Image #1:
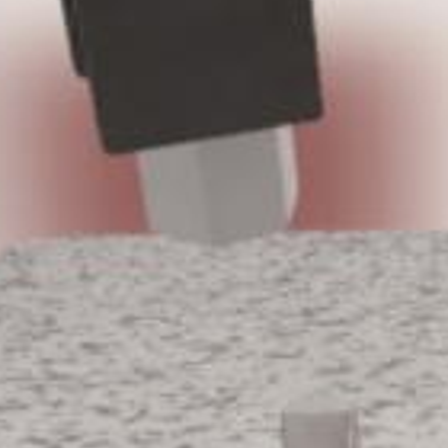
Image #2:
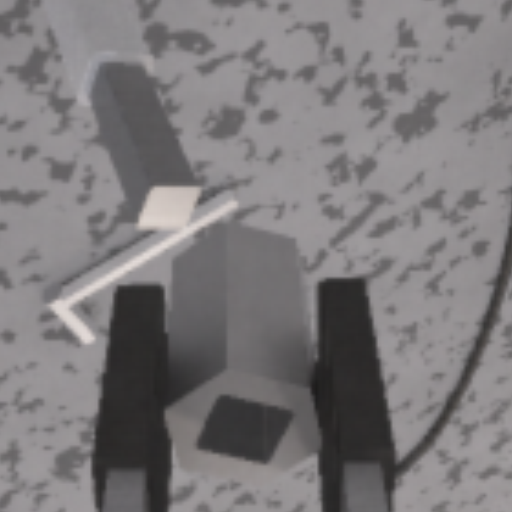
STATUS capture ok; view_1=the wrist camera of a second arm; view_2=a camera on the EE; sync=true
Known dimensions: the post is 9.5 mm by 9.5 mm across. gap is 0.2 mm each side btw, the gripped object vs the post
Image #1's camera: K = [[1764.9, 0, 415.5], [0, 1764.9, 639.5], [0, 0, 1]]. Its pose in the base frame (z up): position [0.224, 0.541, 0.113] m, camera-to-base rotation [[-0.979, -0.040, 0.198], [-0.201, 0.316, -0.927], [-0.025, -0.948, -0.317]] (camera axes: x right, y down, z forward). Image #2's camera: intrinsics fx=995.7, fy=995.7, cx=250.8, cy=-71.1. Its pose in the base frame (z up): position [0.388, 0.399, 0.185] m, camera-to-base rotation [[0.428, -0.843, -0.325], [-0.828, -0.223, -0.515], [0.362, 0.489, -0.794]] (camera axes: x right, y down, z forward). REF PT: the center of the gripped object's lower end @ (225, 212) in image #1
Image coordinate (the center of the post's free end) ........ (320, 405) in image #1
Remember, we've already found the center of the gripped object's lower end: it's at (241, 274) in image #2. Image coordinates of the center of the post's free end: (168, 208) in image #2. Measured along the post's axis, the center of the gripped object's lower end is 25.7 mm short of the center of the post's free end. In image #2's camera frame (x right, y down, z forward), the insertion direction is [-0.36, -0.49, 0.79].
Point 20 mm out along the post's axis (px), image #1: (313, 255)
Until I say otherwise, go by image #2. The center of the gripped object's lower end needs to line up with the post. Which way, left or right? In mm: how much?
Left, 6.2 mm
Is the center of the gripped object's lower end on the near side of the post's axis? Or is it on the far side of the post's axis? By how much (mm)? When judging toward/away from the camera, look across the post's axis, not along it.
Near side, 9.6 mm
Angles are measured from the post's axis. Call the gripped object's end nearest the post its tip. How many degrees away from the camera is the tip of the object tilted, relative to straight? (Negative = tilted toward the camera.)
12.8°
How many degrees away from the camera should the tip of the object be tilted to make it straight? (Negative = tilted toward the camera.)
-12.8°
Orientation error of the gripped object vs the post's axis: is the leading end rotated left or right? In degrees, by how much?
Right, 17.0°
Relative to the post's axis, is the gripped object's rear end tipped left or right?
Left
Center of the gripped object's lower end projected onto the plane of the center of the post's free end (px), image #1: (236, 406)
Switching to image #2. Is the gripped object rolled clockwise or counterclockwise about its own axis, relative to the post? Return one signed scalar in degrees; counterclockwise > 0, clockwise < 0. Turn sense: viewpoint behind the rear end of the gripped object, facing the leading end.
-0.1
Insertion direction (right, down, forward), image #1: [0.03, 0.95, 0.32]
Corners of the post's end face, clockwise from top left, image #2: (151, 187), (202, 187), (185, 228), (135, 229)
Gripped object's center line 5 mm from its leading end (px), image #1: (220, 176)
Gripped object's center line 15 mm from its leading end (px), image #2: (242, 356)
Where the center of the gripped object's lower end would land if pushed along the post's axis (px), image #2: (186, 156)
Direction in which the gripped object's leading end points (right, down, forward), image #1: [0.06, 0.77, 0.64]
